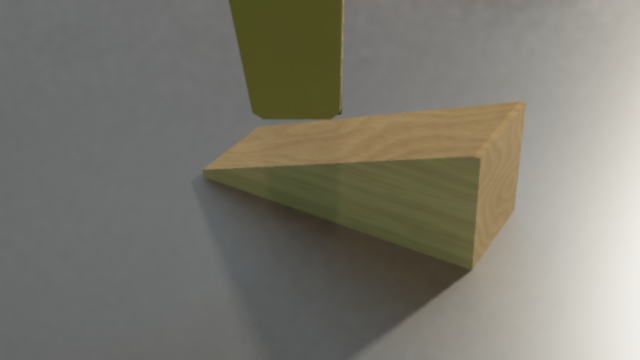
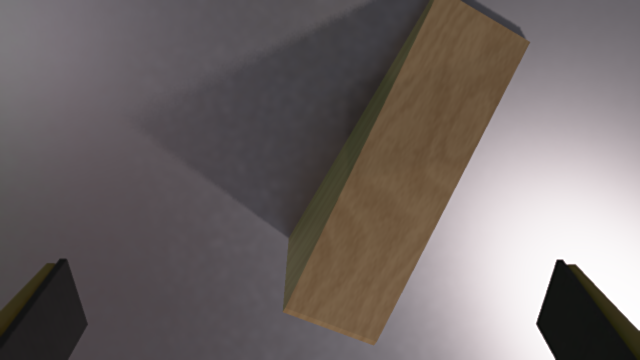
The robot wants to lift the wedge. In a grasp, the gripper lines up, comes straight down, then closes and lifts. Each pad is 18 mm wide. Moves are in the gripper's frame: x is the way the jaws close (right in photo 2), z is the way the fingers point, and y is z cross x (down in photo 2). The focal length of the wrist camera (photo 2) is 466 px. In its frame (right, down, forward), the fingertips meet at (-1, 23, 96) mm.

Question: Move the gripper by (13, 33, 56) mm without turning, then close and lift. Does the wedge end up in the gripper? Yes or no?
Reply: Yes
